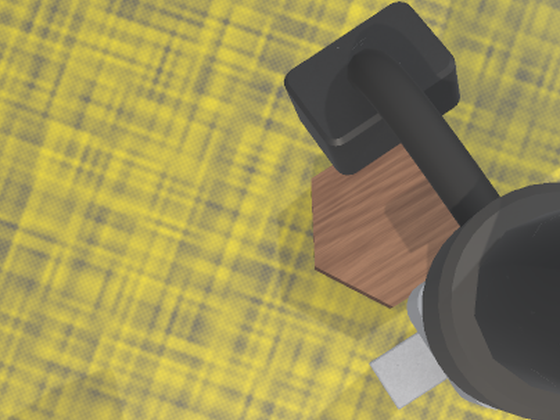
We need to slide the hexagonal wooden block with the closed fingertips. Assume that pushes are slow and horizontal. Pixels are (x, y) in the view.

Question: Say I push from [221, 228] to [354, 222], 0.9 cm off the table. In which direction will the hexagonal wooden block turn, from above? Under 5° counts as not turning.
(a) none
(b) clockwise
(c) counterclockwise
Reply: a
